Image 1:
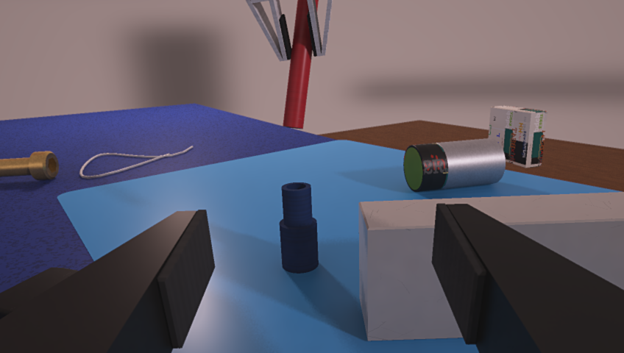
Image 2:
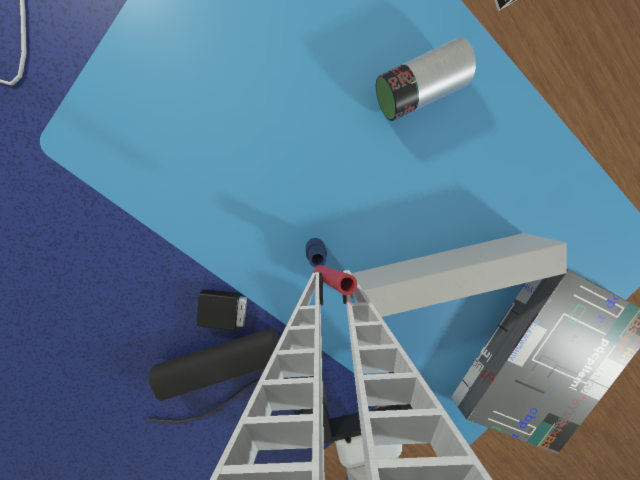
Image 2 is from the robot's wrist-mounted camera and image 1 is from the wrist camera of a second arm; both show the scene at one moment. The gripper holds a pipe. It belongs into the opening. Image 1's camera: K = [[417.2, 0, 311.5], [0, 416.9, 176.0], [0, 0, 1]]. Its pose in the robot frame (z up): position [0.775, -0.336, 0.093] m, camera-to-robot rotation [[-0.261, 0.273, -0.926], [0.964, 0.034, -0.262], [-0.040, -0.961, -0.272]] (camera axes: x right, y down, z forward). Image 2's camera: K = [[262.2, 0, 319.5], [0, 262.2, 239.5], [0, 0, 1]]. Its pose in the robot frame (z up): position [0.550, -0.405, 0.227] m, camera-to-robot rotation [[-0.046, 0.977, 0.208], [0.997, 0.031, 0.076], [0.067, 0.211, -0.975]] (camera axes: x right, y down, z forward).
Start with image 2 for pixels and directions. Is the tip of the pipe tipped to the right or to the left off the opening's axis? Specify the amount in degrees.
Left, 9°
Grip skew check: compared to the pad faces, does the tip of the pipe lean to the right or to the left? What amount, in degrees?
Left, 12°
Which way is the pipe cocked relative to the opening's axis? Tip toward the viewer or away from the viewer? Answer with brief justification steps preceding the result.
Tip at (320,272)
50 mm back along its center line: (339,280)
If it were straight, that would be at (327,307)
The difference has a component of 22.2 px toward the viewer
At about 2.0 px/mm, that's 22.2 / 2.0 = 11.1 mm
Its back end leans asin(11.1 / 50) = 13° that way, so its tip points away from the viewer
Answer: Away
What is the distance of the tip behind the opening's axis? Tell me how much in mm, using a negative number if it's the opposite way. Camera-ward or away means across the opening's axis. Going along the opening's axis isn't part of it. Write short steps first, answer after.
Image 2: tip at (320,272), opening at (317,259)
Image 1: tip at (292,127), opening at (296,186)
Let g be the gap along the axis, d the offset away from image 2's camera, and s the offset to the right in image 2
s ≈ 0.0 mm
In image 2 it looks 8.3 mm out along the axis: 0.29 g + 0.96 d = 8.3
In image 1 it looks 25.2 mm out along the axis: 0.96 g - 0.29 d - 0.02 s = 25.2
Solving: g = 26.4 mm, d = 0.7 mm
Answer: 0.7
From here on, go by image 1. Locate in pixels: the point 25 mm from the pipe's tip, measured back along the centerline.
(299,68)
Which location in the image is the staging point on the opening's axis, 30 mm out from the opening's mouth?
(292,119)
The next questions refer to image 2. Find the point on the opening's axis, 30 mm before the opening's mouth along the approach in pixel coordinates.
(320,272)
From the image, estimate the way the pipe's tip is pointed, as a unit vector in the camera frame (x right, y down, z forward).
[-0.17, 0.04, 0.98]
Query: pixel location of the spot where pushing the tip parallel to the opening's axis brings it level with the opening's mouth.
(317,260)
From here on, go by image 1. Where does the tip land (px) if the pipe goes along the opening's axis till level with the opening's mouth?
(296,186)
